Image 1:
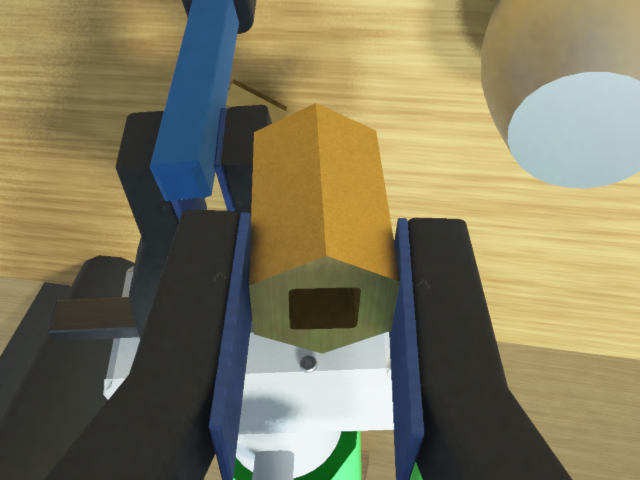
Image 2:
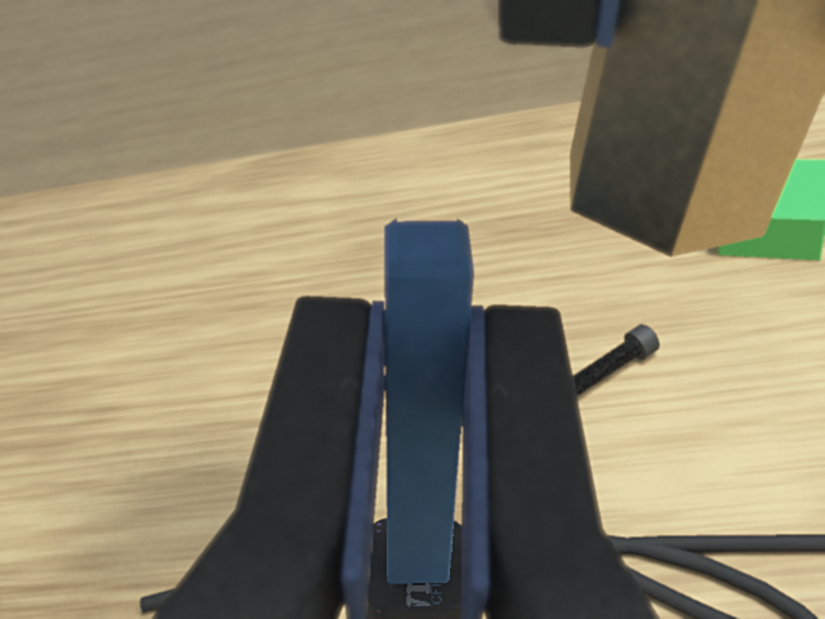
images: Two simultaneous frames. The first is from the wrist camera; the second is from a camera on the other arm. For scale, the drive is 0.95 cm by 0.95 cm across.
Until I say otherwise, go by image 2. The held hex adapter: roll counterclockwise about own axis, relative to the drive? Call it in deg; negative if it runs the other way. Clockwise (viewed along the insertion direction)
-9
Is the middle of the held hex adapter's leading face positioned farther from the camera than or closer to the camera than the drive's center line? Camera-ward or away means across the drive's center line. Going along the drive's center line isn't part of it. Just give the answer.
Farther
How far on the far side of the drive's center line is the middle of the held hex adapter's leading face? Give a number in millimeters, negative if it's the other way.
+11.3
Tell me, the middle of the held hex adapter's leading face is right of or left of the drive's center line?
Right
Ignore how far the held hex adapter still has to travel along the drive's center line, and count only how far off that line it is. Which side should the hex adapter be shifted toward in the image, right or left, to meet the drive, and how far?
Left, 24.2 mm
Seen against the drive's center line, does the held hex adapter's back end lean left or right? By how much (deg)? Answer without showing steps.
Right, 3°
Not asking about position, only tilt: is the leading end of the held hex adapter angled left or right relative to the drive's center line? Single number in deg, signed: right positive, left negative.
-3
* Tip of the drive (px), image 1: (180, 186)
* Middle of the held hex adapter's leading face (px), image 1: (314, 156)
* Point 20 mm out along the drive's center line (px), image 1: (163, 271)
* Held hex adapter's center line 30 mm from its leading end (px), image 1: (323, 296)
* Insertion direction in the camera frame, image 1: [0.01, -0.75, 0.66]
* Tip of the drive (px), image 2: (428, 239)
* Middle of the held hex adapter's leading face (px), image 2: (660, 194)
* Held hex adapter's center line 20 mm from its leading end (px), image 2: (714, 22)
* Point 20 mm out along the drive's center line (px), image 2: (434, 66)
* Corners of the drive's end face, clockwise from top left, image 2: (391, 217), (462, 217), (467, 262), (392, 262)
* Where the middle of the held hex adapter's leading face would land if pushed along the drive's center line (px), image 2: (657, 208)
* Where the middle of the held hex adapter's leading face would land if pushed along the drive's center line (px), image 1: (314, 149)
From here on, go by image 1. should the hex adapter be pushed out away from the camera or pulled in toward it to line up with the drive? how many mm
pushed out away from the camera, 13.2 mm
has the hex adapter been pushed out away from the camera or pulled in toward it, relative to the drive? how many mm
pulled in toward the camera, 13.2 mm
